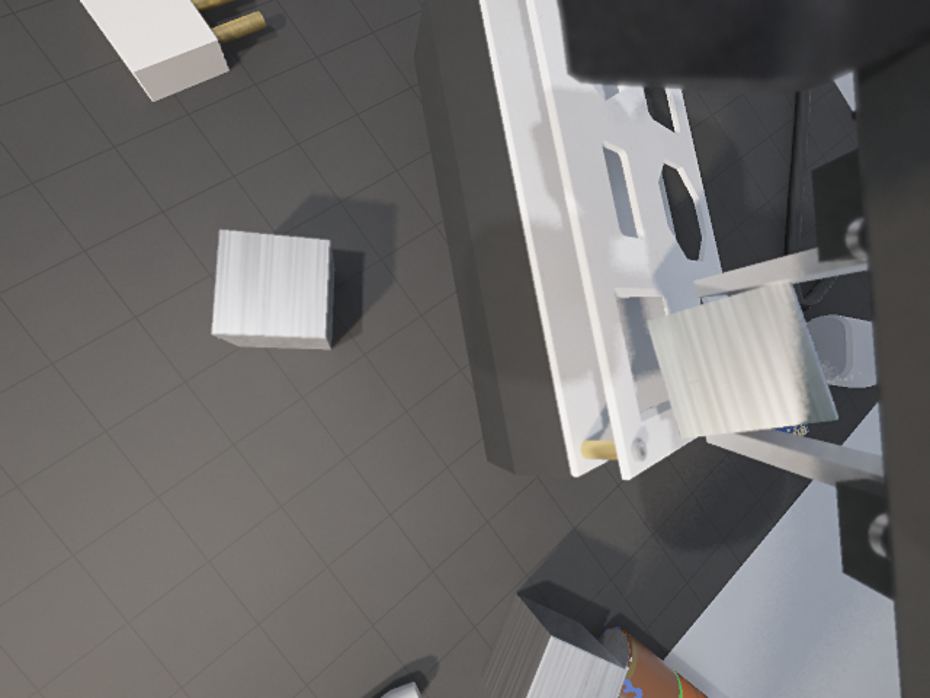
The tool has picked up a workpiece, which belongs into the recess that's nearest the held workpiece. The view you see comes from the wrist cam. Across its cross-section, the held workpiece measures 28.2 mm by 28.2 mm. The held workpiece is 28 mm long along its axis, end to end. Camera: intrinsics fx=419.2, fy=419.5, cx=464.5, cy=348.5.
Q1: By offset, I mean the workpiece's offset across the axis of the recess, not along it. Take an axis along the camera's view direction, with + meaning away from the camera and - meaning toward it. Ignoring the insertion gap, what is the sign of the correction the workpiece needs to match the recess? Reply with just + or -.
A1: +

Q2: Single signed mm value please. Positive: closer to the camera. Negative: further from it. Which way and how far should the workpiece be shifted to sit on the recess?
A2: -6

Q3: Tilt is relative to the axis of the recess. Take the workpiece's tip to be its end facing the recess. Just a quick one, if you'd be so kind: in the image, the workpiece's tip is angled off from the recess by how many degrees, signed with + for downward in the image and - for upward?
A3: +5.1°

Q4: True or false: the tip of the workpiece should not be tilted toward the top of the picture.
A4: False

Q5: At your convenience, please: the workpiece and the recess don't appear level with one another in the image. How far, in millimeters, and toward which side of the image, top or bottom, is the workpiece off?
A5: Toward the bottom, 8 mm

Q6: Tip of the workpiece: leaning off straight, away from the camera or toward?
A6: Toward

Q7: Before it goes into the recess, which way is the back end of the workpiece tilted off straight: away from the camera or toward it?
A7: The back end is tilted 8.8° away from the camera.

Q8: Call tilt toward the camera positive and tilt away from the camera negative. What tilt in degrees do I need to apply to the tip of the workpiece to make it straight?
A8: -8.8°
